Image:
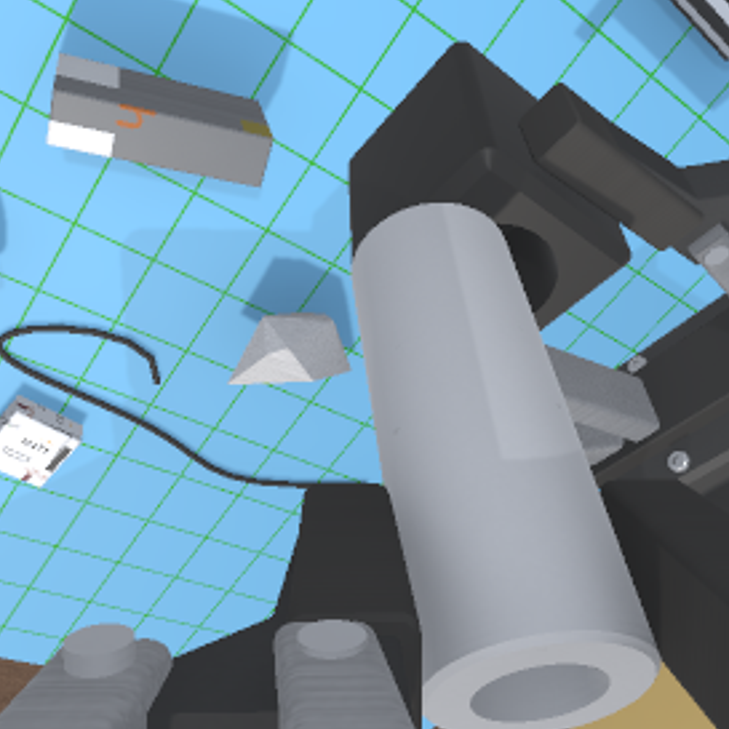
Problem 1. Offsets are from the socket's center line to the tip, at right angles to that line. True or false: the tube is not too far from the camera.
True
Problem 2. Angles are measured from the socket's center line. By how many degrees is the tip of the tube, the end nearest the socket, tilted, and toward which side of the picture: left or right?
4° to the left
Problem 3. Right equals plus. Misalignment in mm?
-9 mm
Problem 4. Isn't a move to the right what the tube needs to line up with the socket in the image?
Yes
